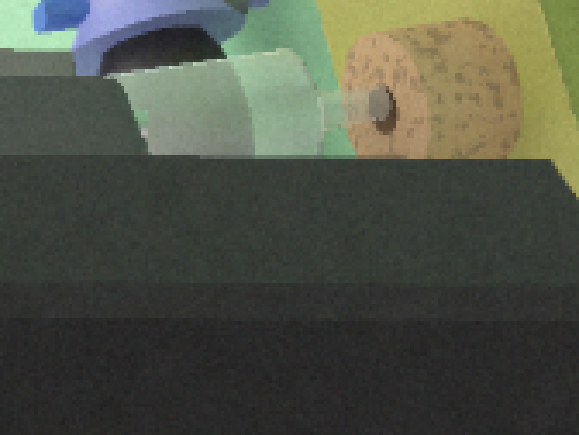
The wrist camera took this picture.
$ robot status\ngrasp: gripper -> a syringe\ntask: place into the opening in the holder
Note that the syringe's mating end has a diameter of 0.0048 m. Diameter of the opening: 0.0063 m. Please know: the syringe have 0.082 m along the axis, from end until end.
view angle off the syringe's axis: 63°
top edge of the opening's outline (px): (378, 83)
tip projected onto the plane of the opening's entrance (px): (385, 101)

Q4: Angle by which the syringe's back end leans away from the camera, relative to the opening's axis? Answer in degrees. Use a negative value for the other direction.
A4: 5
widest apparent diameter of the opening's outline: 51 px
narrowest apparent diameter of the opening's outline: 28 px
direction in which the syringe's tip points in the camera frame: [0.97, -0.15, 0.21]

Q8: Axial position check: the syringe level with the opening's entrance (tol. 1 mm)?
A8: yes
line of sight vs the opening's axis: 58°
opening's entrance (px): (382, 109)
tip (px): (383, 102)
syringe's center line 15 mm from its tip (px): (268, 119)
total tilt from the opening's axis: 5°
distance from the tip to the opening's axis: 1.2 mm
